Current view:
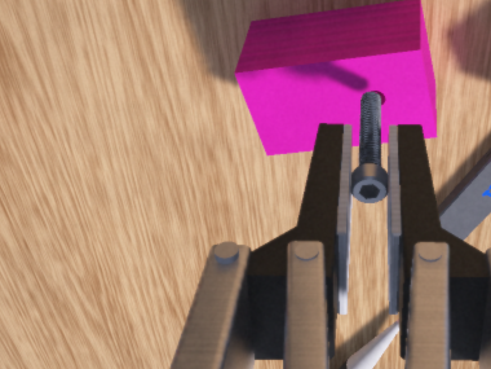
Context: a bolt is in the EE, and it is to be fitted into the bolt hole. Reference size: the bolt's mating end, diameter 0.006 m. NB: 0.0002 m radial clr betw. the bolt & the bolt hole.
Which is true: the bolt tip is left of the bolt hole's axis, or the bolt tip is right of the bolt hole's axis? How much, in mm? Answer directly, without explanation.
left, 1.1 mm
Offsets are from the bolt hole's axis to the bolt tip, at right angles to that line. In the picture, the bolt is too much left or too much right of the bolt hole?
Too much left
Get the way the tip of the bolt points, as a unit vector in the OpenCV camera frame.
[-0.01, -0.58, 0.81]
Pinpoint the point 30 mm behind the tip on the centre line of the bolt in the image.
(369, 170)
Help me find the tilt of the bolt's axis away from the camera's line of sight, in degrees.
37°
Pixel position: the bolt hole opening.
(374, 98)
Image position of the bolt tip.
(370, 98)
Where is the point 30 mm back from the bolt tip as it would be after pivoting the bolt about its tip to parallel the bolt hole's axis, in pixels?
(364, 174)
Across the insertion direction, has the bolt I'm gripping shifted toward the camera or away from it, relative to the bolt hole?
It has shifted toward the camera.
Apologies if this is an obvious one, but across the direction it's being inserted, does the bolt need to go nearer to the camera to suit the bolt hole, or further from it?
further
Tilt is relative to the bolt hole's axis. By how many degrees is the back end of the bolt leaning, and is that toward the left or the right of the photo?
2°, toward the right.
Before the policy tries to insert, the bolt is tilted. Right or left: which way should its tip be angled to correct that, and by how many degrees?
Right, 2 degrees
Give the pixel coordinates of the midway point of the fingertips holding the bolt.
(370, 161)
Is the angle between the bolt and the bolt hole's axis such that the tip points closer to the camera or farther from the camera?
farther
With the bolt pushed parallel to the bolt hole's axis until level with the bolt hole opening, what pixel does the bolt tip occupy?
(371, 89)
